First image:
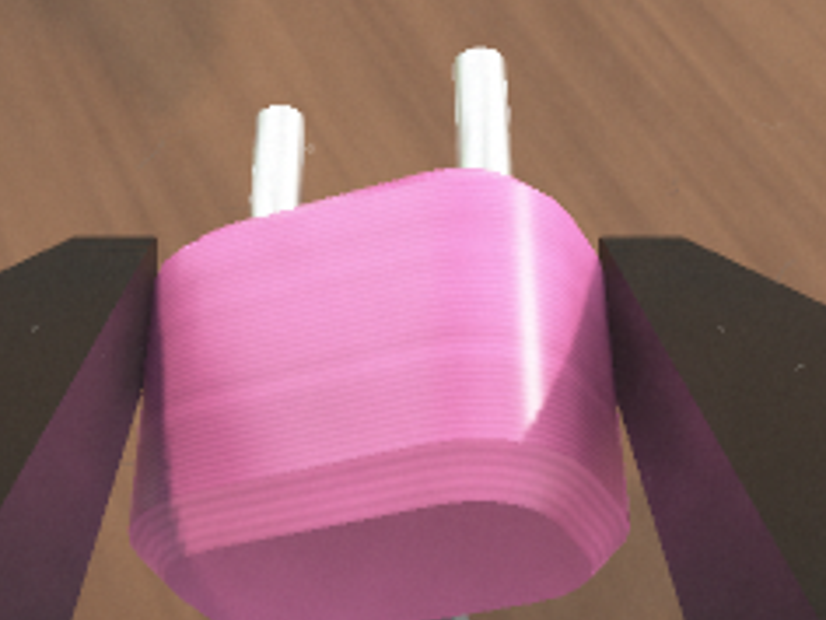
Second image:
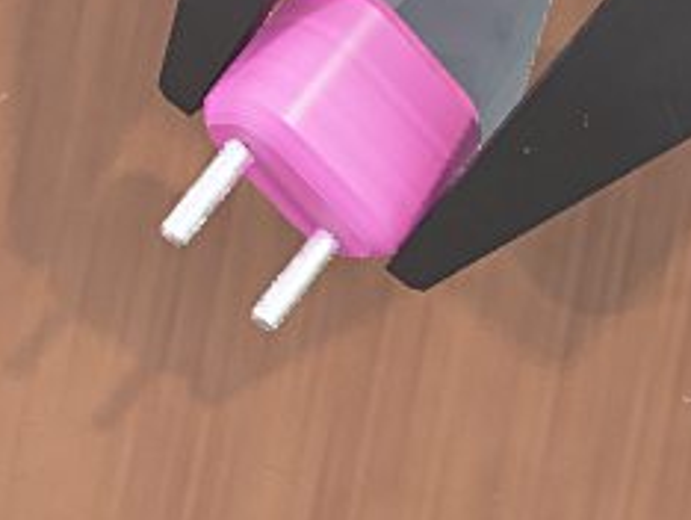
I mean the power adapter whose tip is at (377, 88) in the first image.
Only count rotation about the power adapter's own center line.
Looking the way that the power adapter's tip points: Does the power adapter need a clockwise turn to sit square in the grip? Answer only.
Yes
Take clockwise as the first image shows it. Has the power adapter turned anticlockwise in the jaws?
Yes
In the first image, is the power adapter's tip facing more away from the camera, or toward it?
Away
